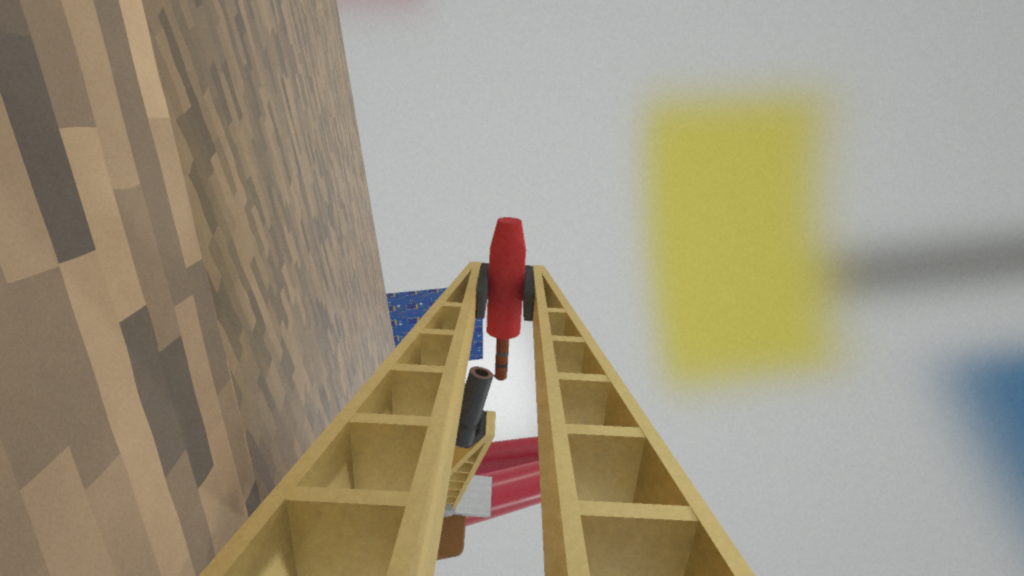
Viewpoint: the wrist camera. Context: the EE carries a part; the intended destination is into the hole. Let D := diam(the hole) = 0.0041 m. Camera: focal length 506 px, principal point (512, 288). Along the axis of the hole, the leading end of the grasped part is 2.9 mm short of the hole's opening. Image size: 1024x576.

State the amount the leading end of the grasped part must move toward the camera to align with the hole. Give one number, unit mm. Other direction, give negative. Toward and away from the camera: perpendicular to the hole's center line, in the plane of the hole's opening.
-5
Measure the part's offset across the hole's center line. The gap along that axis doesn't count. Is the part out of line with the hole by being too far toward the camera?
Yes
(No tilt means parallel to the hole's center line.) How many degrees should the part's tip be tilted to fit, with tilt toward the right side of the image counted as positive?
-13°
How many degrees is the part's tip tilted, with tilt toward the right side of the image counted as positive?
13°
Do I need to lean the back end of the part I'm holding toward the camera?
No.
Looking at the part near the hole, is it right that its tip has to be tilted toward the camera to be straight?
Yes
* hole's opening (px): (481, 372)
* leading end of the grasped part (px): (500, 378)
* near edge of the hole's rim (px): (480, 376)
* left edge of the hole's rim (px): (474, 370)
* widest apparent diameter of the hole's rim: 15 px
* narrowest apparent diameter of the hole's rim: 7 px
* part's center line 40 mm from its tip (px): (508, 232)
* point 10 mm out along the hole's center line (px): (491, 340)
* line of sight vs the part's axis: 57 degrees
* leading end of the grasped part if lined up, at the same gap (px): (484, 363)
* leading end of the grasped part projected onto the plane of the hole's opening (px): (497, 387)
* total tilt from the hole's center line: 14 degrees
